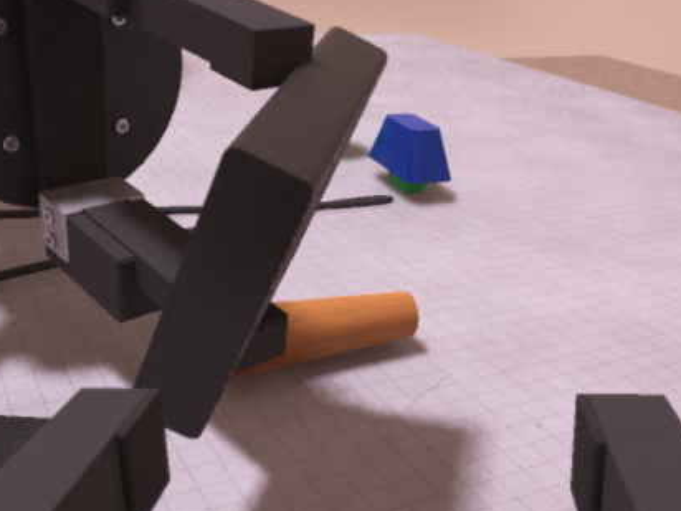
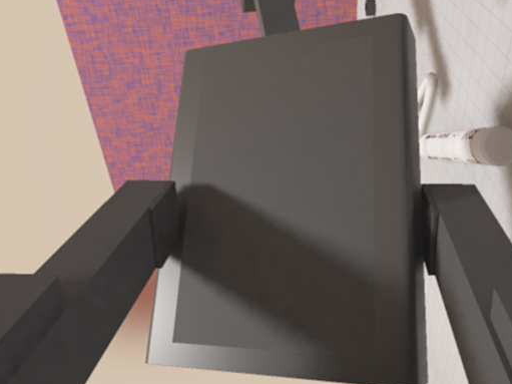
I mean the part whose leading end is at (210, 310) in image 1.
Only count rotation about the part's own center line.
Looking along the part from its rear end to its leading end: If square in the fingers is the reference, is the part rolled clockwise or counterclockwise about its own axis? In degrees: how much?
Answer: counterclockwise, 18 degrees
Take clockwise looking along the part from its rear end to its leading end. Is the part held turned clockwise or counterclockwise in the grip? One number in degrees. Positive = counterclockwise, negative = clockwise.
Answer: 18
